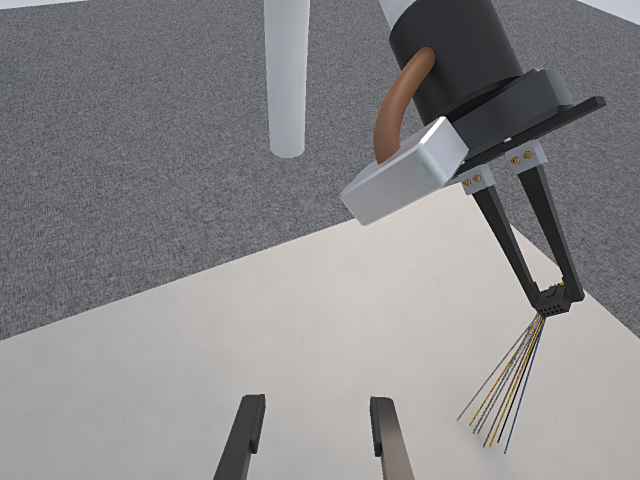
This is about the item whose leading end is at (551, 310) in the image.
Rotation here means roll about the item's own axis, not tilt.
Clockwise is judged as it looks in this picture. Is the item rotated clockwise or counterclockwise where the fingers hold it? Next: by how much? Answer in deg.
Counterclockwise, 8°
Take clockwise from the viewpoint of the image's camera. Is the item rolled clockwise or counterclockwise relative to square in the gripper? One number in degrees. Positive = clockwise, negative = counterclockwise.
-8
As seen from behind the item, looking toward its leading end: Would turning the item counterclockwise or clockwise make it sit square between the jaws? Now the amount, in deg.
Counterclockwise, 8°
